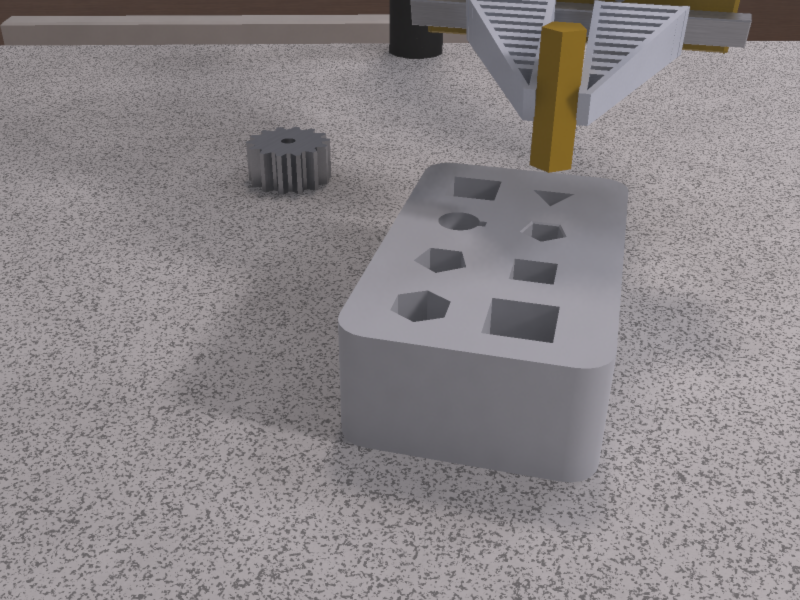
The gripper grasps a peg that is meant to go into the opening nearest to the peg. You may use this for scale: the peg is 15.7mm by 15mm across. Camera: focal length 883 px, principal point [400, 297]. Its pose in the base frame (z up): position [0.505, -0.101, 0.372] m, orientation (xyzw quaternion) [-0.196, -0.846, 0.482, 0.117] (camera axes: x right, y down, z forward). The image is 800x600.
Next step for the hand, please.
It's lined up and straight, so guide it straight in.
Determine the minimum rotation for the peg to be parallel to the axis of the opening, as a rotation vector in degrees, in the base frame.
[0, 0, 0]
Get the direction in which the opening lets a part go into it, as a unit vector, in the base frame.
[0.00, 0.00, -1.00]
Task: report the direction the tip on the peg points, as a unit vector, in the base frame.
[0.00, 0.00, -1.00]
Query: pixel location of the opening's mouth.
[543, 230]
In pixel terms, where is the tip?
[550, 164]
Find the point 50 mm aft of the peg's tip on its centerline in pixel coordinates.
[564, 31]
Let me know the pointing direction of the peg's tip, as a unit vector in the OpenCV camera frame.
[-0.01, 0.86, 0.51]
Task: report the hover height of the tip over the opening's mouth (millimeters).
28.1 mm
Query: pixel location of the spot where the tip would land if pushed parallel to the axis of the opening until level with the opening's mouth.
[544, 231]
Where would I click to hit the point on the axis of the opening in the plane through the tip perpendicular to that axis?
[550, 164]
